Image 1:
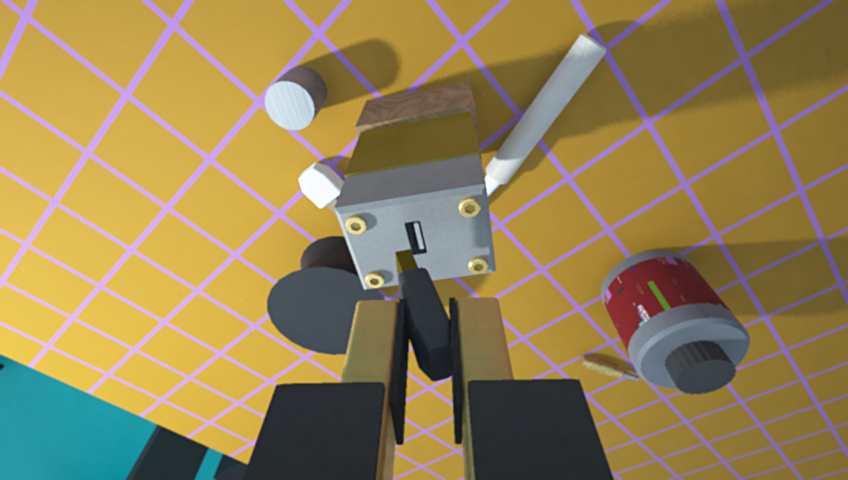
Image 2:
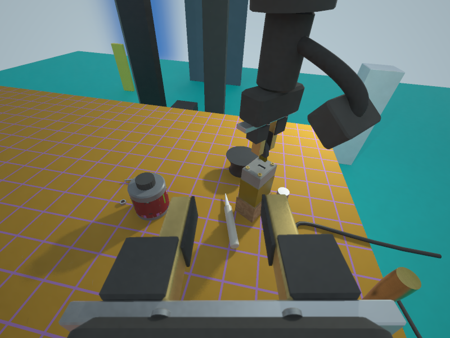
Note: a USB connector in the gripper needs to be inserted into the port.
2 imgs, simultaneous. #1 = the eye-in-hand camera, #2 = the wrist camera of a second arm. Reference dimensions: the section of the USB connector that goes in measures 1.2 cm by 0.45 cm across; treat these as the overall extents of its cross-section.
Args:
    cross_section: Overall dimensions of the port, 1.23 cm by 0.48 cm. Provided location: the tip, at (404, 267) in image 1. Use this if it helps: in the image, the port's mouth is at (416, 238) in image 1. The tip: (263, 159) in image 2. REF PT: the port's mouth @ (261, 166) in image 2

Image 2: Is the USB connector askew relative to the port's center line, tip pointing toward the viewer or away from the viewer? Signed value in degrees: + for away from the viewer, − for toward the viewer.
14
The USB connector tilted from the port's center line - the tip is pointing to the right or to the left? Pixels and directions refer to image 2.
Right
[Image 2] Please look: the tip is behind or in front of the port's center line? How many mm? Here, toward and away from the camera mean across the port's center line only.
Behind, 4.0 mm
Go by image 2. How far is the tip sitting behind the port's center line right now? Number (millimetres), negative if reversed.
4.0
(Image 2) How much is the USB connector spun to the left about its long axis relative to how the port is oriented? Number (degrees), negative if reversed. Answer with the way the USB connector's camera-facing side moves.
8
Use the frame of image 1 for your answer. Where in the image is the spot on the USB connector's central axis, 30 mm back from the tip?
(432, 342)
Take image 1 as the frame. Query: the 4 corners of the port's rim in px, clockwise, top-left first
(403, 222), (419, 220), (427, 253), (412, 255)
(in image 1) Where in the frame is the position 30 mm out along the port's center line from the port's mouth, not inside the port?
(412, 308)
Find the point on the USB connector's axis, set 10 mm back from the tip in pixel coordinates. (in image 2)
(263, 155)
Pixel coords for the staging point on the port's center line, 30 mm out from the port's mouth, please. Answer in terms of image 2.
(265, 150)
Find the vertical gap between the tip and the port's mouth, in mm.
10.6 mm
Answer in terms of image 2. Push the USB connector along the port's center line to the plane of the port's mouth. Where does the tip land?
(261, 165)
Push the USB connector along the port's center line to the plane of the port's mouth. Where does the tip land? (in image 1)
(406, 245)
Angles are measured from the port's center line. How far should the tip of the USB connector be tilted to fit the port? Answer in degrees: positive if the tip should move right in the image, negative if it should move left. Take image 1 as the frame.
+15°
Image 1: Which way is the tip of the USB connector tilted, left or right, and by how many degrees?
Left, 15 degrees
